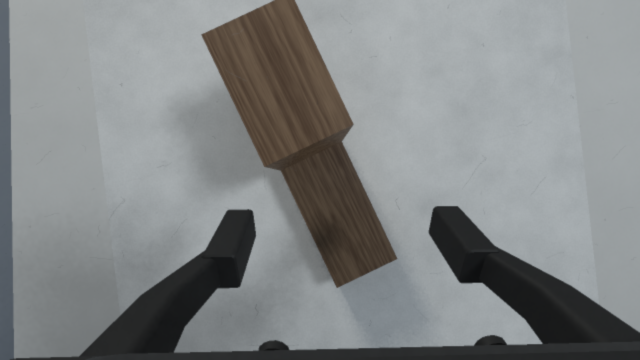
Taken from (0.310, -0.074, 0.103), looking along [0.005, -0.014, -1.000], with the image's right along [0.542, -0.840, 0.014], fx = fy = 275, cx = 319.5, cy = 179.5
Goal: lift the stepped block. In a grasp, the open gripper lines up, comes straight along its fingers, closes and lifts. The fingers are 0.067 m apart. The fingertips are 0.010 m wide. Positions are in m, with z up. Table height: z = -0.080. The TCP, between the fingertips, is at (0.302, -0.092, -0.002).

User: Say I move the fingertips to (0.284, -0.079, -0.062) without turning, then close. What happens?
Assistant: A finger hits the stepped block on the way in.

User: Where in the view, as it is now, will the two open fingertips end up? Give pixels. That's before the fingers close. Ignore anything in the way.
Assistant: (242, 221) and (354, 219)

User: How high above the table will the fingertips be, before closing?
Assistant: 0.018 m

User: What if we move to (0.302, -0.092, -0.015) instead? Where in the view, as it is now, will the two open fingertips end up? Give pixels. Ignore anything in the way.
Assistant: (261, 218) and (418, 215)

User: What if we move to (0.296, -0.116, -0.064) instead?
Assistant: (306, 237) and (416, 235)

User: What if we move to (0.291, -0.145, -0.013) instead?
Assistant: (352, 310) and (508, 306)

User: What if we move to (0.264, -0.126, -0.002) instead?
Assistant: (276, 356) and (450, 352)

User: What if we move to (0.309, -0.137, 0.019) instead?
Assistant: (377, 295) and (593, 290)

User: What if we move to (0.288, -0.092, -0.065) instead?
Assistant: (265, 226) and (375, 224)
